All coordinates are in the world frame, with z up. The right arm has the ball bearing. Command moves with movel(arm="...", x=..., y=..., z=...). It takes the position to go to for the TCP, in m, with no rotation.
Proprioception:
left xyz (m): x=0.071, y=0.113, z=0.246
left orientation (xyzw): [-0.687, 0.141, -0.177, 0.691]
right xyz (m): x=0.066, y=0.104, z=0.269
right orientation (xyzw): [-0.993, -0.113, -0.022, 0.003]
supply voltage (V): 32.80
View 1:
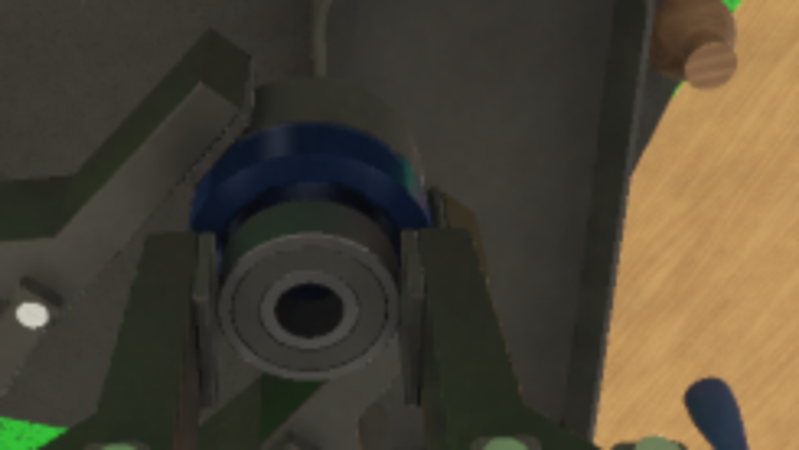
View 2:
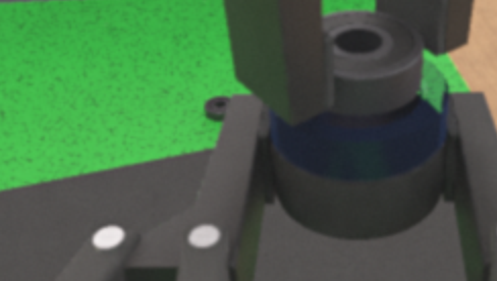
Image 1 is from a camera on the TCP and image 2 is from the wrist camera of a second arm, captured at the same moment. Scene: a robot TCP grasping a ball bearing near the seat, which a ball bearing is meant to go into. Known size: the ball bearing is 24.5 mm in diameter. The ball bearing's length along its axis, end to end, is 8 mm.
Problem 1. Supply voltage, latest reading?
32.80 V

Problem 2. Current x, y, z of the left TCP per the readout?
x=0.071, y=0.113, z=0.246
